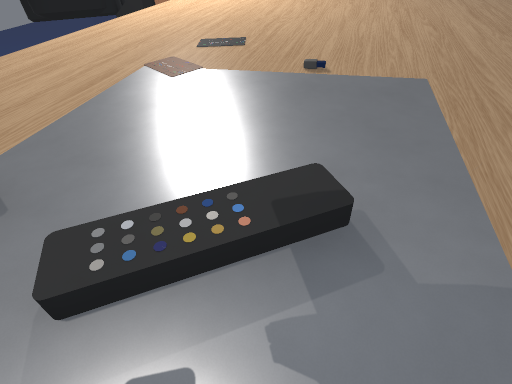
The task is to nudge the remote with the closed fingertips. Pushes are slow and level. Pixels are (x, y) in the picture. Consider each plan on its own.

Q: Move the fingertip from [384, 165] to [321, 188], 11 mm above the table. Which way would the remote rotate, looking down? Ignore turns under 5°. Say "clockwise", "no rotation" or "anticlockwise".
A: no rotation

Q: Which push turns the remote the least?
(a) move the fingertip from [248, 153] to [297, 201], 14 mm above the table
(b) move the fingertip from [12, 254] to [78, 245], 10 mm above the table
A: (b)

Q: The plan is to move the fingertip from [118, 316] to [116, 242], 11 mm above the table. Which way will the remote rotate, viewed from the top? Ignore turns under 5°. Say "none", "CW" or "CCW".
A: CW

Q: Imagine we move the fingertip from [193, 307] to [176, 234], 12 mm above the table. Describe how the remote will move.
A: It slides, and turns clockwise by about 20° (seen from above).

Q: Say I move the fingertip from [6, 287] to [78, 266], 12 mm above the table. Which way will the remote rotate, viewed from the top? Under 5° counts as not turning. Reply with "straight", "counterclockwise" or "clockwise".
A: straight

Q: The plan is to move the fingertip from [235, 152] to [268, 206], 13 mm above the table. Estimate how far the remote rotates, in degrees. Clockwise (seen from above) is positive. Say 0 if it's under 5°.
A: 18

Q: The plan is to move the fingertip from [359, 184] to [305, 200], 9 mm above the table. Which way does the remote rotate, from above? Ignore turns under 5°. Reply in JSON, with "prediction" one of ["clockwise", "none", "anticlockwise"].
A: {"prediction": "none"}

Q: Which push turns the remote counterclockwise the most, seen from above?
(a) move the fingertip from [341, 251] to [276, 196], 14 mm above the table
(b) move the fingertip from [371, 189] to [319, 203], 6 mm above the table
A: (a)

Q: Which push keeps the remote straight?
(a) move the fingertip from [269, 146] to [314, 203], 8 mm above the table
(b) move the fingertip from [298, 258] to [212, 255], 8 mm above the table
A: (b)
